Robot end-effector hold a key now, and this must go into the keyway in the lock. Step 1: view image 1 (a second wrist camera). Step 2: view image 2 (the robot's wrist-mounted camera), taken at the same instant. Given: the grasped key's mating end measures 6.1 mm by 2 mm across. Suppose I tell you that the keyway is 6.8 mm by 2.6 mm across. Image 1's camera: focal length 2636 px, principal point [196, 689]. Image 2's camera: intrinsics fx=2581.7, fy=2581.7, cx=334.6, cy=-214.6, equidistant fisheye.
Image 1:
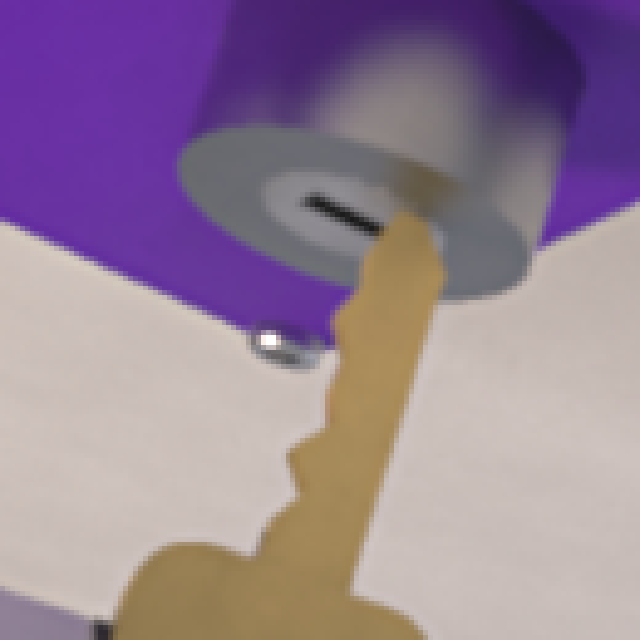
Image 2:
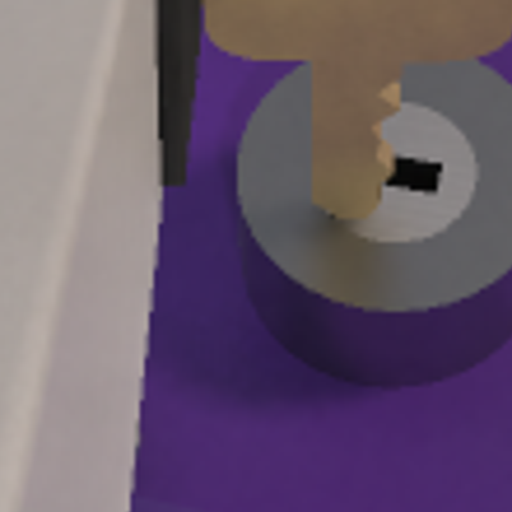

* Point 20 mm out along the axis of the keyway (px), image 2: [400, 20]
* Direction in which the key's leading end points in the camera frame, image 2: [-0.01, 0.57, 0.82]
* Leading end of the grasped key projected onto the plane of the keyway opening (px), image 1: [409, 218]
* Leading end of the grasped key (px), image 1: [408, 221]
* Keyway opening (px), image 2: [394, 171]
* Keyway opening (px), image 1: [353, 218]
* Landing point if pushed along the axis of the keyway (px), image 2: [354, 209]
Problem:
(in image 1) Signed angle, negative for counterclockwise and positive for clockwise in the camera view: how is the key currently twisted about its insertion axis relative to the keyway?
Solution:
-13°
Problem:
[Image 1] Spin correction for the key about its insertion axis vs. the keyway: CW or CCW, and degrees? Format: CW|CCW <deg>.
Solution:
CW 13
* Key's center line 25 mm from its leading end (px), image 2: [359, 40]
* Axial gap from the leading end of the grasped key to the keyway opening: 0.2 mm
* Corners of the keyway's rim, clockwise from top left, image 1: [298, 202], [315, 191], [407, 235], [389, 245]
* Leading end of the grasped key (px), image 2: [354, 207]
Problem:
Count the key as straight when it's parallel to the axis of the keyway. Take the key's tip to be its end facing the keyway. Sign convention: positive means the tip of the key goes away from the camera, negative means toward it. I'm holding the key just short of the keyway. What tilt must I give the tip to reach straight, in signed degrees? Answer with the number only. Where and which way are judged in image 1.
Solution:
-4
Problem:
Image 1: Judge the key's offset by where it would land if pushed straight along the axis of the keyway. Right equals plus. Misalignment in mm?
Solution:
3.4 mm
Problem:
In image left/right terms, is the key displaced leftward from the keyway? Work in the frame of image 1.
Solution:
No
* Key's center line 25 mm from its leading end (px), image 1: [297, 584]
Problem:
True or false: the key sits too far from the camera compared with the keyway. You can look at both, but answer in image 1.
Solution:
False
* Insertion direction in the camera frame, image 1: [0.30, -0.93, 0.20]
